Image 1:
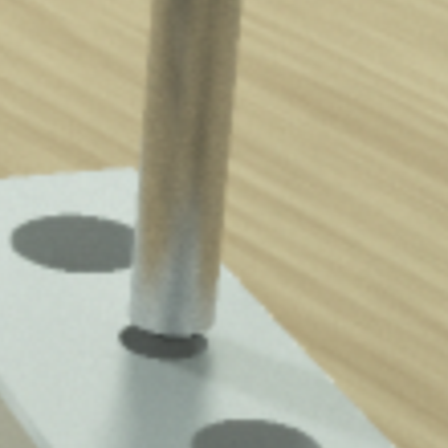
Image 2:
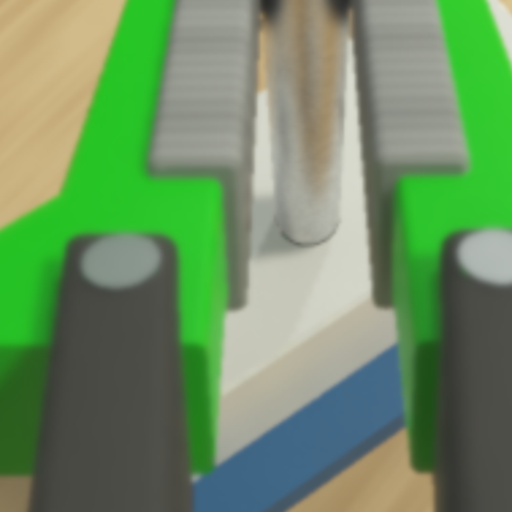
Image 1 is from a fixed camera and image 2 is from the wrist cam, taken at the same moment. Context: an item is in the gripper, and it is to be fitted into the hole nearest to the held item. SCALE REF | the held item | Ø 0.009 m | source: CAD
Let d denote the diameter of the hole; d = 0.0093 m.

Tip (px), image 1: [171, 324]
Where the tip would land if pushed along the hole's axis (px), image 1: [169, 340]
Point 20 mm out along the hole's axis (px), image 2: [306, 159]
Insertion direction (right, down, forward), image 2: [0.02, 0.53, 0.85]
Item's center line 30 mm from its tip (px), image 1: [192, 55]

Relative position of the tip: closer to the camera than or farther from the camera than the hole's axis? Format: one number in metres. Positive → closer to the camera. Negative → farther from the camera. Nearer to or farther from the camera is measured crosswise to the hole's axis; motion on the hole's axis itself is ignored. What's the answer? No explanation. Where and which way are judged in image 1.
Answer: 0.0001
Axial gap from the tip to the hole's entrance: 0.0018 m
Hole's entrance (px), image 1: [162, 339]
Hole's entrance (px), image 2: [307, 214]
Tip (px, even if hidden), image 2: [307, 215]
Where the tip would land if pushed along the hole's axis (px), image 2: [307, 219]

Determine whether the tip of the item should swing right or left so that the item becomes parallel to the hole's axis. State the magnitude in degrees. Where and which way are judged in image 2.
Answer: 0°

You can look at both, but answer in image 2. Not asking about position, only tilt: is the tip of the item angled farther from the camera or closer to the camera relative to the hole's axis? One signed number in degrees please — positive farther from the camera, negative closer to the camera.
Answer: 0

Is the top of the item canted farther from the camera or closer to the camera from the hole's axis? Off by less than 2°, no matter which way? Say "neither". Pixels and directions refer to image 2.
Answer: neither
